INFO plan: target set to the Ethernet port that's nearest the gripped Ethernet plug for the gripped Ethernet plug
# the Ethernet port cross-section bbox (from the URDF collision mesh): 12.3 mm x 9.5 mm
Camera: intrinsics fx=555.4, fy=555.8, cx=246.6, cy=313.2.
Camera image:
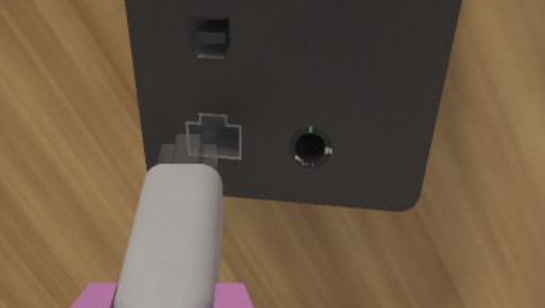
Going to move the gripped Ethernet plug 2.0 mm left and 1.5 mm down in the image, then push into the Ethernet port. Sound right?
Not yet. That move goes the wrong way. Swing the gripped Ethernet plug's rear end 11 degrees left and 4 degrees up in the image, pivoting on its tip. Shift the gripped Ethernet plug 2.0 mm right and 1.5 mm down in the image. Then guide it straight in.

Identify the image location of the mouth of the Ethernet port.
(214, 140)

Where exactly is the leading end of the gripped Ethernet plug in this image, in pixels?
(190, 157)

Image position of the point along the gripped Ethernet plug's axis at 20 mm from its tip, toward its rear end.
(182, 209)

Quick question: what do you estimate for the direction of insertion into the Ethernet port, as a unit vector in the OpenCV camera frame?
[0.19, -0.63, 0.75]

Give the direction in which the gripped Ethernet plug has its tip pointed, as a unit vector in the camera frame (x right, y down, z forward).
[0.00, -0.70, 0.72]

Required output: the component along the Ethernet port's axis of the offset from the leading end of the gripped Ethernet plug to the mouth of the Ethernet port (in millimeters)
13.2

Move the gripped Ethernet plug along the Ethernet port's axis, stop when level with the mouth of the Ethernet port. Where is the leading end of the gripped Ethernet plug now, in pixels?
(205, 133)
